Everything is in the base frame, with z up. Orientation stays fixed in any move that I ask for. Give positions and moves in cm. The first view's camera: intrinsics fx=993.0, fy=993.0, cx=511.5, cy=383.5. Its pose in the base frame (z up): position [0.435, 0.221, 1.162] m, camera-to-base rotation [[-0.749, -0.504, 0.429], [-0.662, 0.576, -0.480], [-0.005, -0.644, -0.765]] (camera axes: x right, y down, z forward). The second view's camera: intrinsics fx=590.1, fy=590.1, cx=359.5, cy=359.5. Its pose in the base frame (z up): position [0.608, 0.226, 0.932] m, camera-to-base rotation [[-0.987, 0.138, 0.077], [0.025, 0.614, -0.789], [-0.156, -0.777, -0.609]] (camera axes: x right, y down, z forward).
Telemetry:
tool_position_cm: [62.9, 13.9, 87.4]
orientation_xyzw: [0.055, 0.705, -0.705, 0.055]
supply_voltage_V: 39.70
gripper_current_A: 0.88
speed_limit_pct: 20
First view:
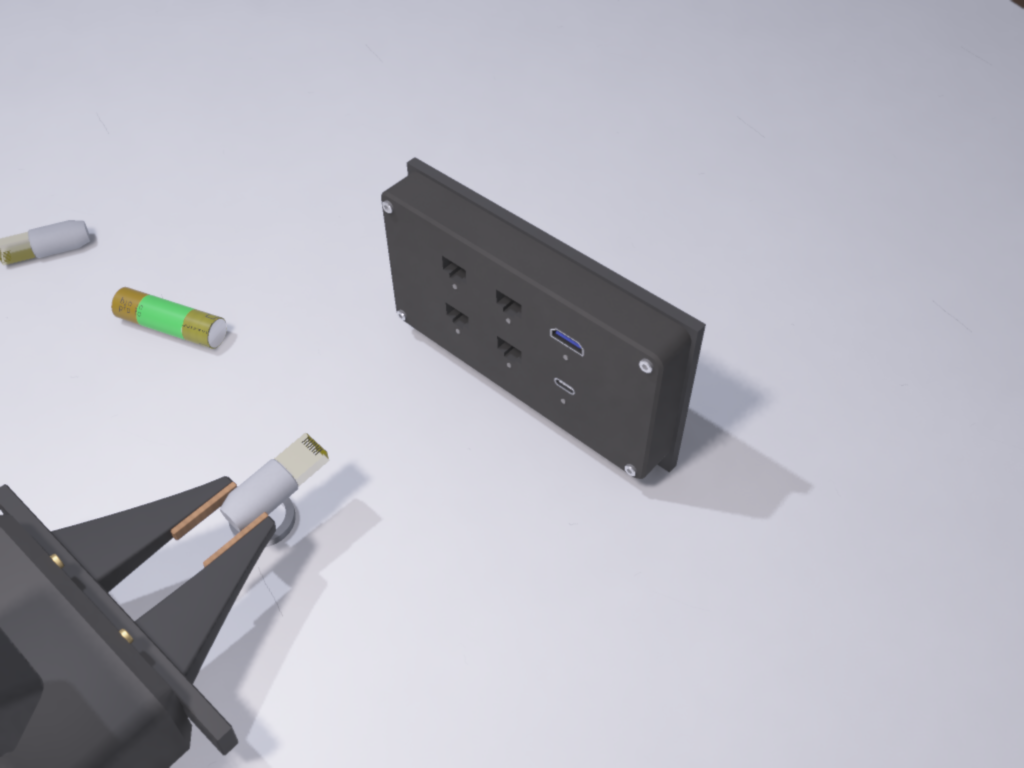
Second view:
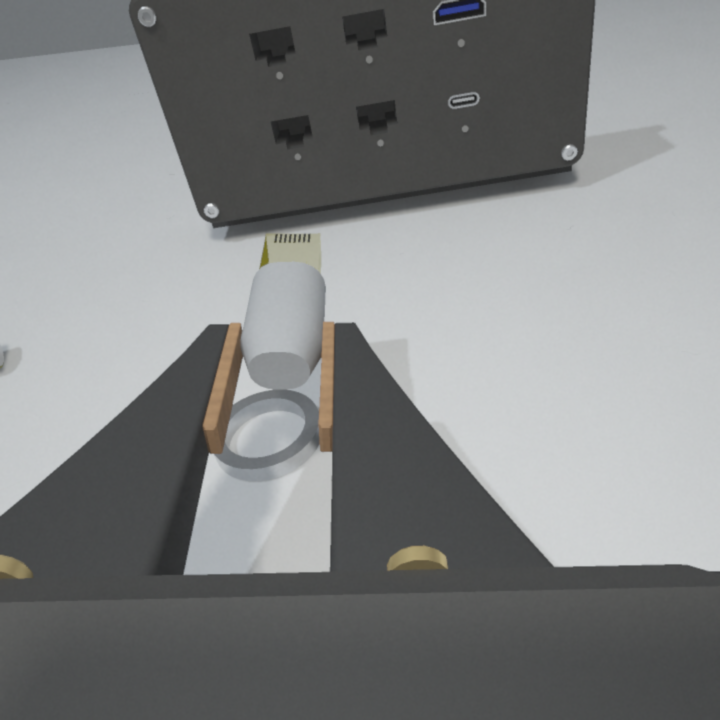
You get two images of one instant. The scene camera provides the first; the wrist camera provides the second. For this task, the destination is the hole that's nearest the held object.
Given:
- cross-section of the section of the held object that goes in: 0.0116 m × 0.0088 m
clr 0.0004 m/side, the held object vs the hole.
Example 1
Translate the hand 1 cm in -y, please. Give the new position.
[62.9, 12.9, 87.4]
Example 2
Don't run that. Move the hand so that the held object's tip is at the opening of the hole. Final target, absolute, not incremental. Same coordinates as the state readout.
[63.4, 6.1, 87.6]
